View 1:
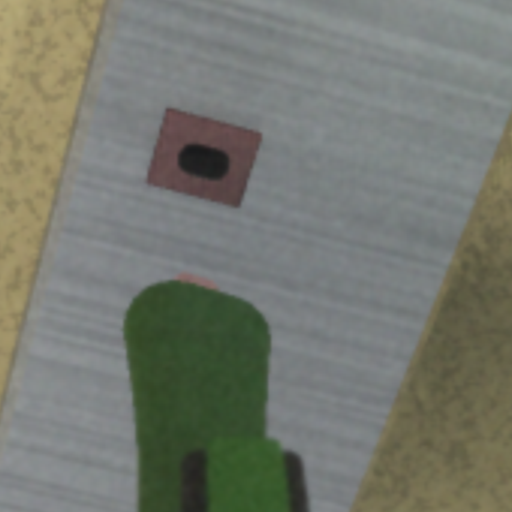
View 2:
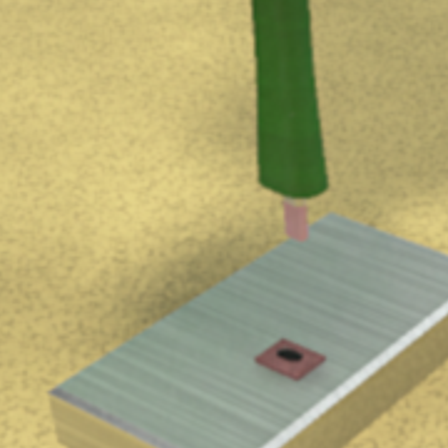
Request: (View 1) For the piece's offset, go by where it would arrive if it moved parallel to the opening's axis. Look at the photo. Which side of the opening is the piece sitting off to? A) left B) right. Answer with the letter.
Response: A
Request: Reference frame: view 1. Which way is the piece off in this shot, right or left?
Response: It's off to the left.
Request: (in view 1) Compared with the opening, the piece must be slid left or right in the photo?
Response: Right
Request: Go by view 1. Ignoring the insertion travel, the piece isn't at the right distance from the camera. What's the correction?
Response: Bring it closer to the camera.
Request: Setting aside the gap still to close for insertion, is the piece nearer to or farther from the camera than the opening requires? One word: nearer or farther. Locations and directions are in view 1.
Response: farther
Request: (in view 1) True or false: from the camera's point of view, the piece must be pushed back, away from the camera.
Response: False
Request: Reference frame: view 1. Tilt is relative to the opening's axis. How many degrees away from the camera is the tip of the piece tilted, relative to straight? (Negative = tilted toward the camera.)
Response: 2°
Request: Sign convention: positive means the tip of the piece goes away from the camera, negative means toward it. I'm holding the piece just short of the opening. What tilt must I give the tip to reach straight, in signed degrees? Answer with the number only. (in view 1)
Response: -2
